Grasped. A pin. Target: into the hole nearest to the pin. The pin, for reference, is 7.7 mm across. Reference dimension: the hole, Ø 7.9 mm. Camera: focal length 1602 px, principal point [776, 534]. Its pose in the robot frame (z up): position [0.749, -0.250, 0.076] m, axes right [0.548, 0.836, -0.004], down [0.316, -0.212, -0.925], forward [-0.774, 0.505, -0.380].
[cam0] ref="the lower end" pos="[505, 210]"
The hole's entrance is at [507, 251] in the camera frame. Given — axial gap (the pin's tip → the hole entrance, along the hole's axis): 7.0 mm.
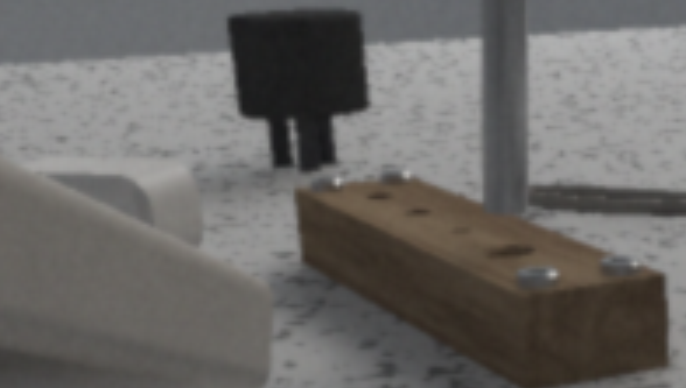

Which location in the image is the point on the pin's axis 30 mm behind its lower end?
[504, 29]
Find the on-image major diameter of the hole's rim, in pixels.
46 px
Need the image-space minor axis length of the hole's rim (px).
10 px
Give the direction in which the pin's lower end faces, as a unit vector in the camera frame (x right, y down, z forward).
[-0.06, 0.93, 0.37]
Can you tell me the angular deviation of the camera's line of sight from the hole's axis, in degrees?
78°
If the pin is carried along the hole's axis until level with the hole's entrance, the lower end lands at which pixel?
[507, 251]
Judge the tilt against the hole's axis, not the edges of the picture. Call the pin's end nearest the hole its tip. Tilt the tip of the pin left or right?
Right
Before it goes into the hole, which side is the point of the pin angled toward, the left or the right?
It's angled toward the left.
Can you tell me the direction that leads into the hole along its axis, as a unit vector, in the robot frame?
[0.00, 0.00, -1.00]
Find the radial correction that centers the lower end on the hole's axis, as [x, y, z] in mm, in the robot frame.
[0.1, 0.0, 0.0]
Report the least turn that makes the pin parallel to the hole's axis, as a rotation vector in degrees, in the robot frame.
[3, -1, 0]
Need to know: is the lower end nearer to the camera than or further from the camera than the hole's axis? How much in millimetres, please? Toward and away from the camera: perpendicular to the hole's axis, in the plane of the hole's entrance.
Unclear from this view: somewhere between 7 mm nearer and 6 mm further. A closer look or another angle would help.
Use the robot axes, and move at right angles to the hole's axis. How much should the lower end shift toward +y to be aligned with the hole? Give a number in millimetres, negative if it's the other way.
0
